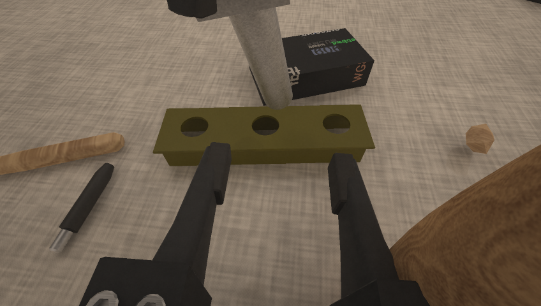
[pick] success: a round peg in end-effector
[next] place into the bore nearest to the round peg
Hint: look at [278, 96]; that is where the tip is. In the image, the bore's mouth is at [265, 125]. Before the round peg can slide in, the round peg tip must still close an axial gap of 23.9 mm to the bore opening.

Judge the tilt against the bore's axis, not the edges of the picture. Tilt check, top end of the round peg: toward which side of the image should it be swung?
Right

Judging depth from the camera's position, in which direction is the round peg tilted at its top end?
Toward the camera's position

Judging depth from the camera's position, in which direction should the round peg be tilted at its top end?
Away from the camera's position

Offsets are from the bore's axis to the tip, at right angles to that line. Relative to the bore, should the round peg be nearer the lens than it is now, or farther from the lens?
Farther

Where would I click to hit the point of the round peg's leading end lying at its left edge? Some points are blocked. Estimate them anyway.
[264, 97]

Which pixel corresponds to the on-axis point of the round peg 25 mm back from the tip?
[269, 67]

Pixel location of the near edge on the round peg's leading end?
[279, 109]

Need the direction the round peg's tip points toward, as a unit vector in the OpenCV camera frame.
[0.18, 0.29, 0.94]

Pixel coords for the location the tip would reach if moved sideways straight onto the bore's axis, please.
[264, 93]

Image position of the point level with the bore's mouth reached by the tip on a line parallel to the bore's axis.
[277, 127]

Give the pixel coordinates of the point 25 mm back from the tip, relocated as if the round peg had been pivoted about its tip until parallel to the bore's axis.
[278, 52]
